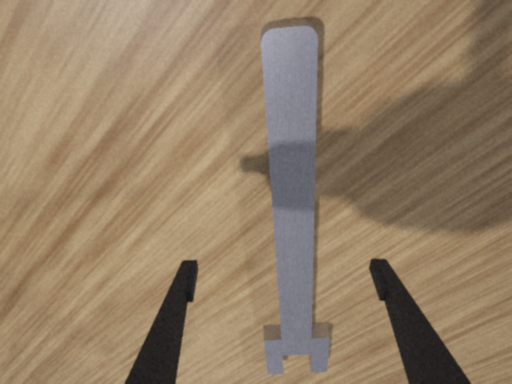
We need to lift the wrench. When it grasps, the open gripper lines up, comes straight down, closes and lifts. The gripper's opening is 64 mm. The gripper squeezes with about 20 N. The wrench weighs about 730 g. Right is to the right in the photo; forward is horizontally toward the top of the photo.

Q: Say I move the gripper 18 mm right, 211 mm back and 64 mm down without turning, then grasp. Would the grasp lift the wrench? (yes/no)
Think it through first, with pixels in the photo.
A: Open fingertips: (251, 372) and (324, 372)
Their height above the table: 8 mm
Way in: clear.
Between the pads: nothing. They close 4 mm to the side of it.
Answer: no

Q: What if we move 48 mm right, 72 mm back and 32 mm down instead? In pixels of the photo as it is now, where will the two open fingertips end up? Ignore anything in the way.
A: (302, 306) and (416, 306)

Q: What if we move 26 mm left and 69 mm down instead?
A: (166, 164) and (287, 163)

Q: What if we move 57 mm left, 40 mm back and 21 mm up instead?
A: (55, 374) and (218, 373)

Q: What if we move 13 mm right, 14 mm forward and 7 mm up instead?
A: (229, 251) and (421, 249)

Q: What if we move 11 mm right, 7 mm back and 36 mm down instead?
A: (232, 216) and (370, 215)

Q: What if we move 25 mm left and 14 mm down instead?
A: (141, 238) and (299, 236)

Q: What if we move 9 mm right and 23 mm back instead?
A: (225, 301) and (380, 300)
